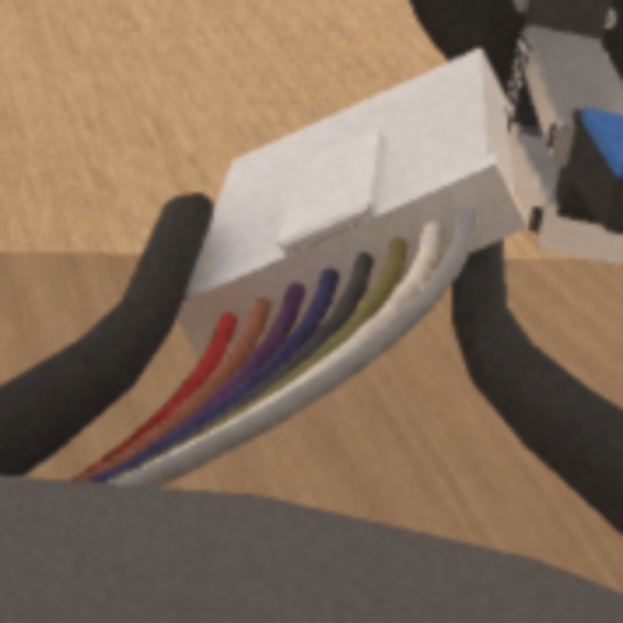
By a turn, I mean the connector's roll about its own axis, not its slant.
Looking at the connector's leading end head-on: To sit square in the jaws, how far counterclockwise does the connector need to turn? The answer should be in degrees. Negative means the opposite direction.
+25.7
